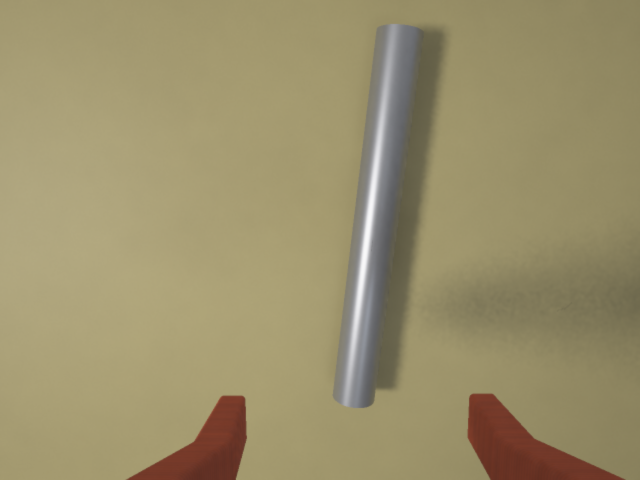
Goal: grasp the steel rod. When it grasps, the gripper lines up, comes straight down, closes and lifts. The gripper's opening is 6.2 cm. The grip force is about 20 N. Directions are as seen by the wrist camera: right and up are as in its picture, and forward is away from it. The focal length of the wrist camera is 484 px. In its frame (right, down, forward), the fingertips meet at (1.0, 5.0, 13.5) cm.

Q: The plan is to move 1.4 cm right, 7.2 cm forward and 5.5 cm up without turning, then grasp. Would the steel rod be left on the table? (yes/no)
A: no
